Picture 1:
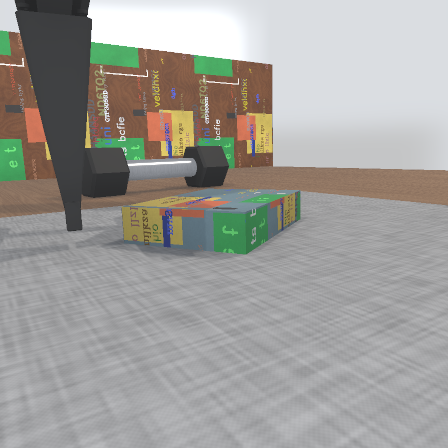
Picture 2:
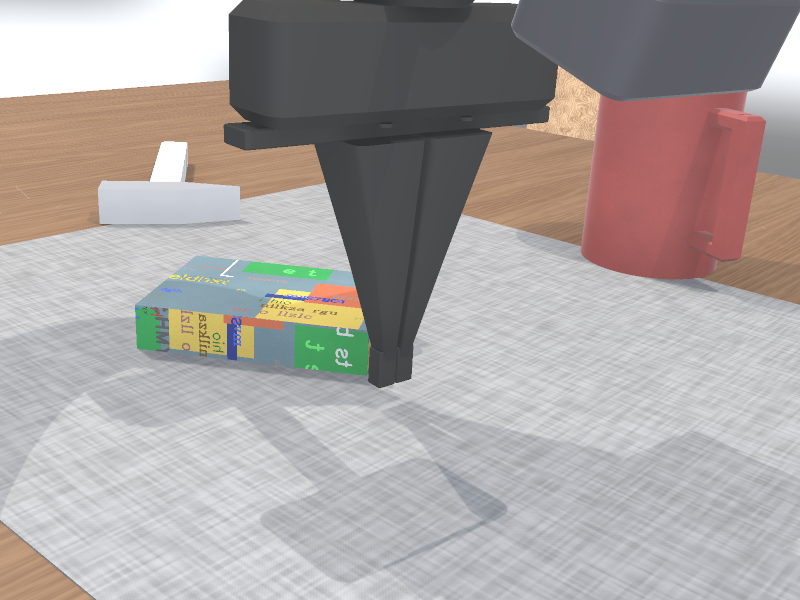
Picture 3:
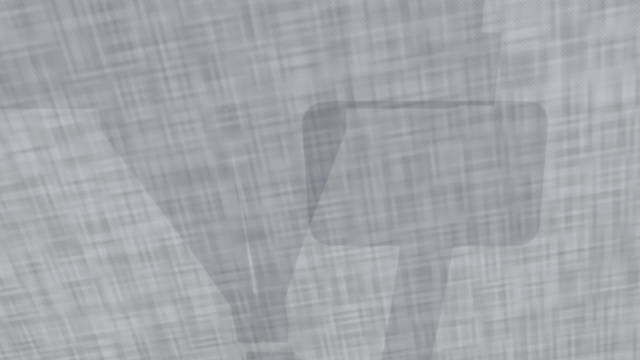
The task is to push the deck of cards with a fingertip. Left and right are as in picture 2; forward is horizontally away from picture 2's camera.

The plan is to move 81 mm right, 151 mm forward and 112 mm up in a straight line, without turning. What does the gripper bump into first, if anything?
Nothing
